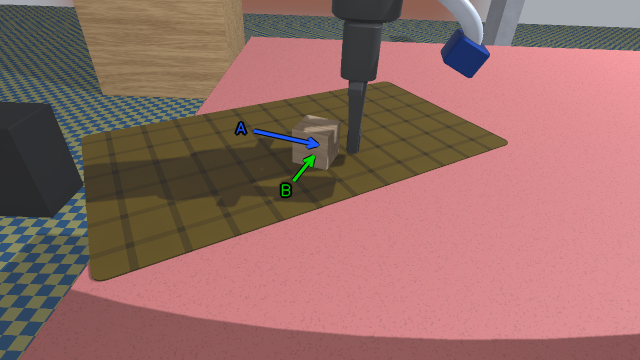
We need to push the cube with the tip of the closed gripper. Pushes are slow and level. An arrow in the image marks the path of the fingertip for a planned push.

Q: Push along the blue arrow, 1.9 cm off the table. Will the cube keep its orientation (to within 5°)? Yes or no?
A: No

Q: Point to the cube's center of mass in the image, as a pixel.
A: [316, 141]
